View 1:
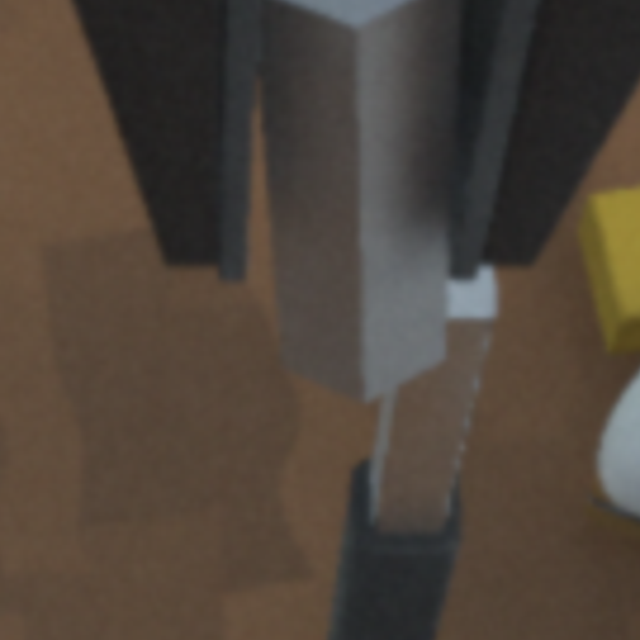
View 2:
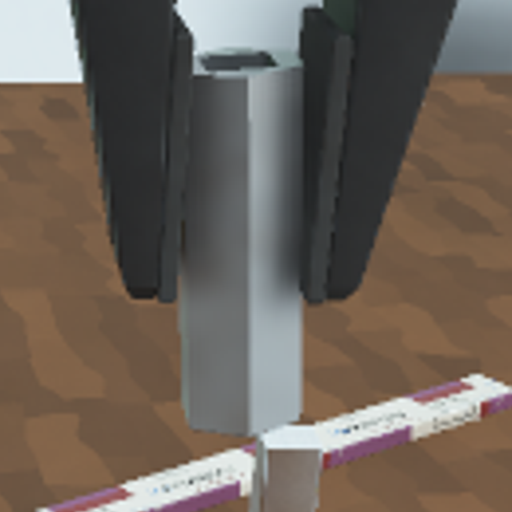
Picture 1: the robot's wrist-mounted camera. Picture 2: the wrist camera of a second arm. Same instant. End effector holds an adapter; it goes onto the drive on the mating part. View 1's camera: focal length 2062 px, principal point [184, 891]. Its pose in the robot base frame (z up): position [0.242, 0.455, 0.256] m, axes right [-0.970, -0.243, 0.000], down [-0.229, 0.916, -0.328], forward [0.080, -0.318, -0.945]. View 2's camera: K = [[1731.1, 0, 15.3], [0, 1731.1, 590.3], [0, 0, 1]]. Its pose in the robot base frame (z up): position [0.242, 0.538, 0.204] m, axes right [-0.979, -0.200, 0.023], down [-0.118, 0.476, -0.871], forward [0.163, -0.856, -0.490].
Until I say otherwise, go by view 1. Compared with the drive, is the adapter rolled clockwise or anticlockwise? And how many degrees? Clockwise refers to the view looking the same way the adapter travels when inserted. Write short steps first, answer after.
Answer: Across its lower end, its midline runs from [280, 330] to [443, 321]
Matched to the drive, that would run from [280, 330] to [443, 321]
So it's rolled about 0°
So: 0°
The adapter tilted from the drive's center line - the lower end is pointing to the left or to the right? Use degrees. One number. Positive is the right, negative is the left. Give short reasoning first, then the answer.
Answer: Lower end at [361, 326]
30 mm back along its center line: [355, 12]
If it were straight, that would be at [404, 14]
The difference has a component of 48.9 px to the left
At about 17.69 px/mm, that's 48.9 / 17.69 = 2.8 mm
Its rear end leans asin(2.8 / 30) = 5° that way, so its lower end points to the right
So: 5
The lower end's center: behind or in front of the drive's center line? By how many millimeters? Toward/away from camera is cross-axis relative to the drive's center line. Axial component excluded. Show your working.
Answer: View 1: lower end at [361, 326], drive at [451, 280]
View 2: lower end at [240, 414], drive at [290, 437]
Let g be the gap along the axis, d the offset away from view 1's camera, and s the offset to the right in view 1
s ≈ -5.8 mm
In view 1 it looks -4.1 mm out along the axis: 0.59 g + 0.81 d + 0.02 s = -4.1
In view 2 it looks 1.9 mm out along the axis: 0.92 g + 0.4 d + 0.02 s = 1.9
Solving: g = 6.3 mm, d = -9.5 mm
So: in front, 9.5 mm
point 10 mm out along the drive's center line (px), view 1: [468, 193]
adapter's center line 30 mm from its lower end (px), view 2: [238, 125]
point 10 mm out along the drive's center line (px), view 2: [299, 352]
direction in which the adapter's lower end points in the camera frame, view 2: [0.07, 0.87, 0.48]
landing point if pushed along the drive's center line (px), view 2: [234, 470]
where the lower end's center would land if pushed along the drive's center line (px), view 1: [354, 377]
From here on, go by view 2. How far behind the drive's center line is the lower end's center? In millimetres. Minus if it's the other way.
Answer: -9.8
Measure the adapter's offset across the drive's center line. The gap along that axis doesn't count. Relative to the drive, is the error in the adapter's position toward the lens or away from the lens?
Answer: Toward the lens
